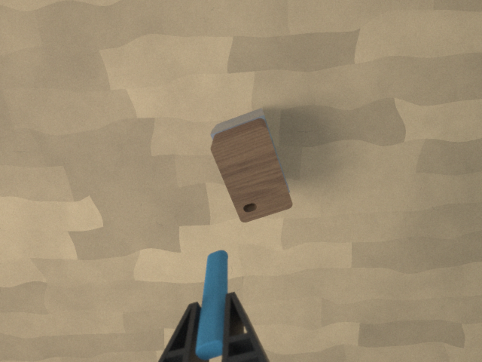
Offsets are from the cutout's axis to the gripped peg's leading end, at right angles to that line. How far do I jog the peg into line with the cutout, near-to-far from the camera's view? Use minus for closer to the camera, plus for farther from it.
+19.6 mm
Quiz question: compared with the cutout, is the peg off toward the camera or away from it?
Toward it
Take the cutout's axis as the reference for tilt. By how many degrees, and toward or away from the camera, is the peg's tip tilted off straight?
6 degrees, away from the camera.
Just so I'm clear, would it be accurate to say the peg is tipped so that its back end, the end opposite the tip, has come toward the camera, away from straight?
Yes
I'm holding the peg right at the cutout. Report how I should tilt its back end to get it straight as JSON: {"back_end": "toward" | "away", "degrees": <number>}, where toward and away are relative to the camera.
{"back_end": "away", "degrees": 6}
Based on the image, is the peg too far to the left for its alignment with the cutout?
Yes
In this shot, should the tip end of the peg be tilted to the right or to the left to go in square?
It should be tilted to the right.
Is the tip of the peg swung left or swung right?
It's swung left.
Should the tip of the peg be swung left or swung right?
It should be swung right.
